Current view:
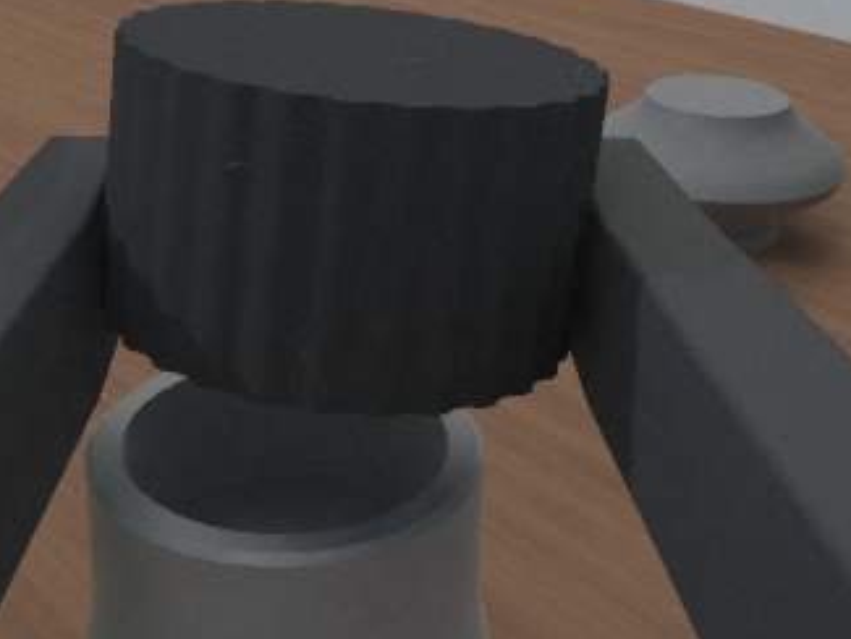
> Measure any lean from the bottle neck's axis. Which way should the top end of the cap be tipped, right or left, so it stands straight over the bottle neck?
It should be tipped left.
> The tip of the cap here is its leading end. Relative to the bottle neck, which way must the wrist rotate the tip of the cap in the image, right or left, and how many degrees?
Right, 5.6 degrees
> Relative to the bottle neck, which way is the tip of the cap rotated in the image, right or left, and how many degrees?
Left, 5.6 degrees
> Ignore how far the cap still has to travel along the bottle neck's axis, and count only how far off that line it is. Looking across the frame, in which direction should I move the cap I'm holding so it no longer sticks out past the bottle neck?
To the left.
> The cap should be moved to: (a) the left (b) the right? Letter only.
a
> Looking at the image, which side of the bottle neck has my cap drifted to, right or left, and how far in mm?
Right, 4 mm
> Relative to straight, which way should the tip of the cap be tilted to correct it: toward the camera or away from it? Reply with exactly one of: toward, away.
away
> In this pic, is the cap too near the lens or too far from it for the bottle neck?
Too near
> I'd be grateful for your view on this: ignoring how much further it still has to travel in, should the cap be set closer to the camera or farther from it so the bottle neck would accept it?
farther
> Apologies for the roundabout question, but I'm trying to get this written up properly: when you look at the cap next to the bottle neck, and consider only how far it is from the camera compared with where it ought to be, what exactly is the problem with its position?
It's too close to the camera
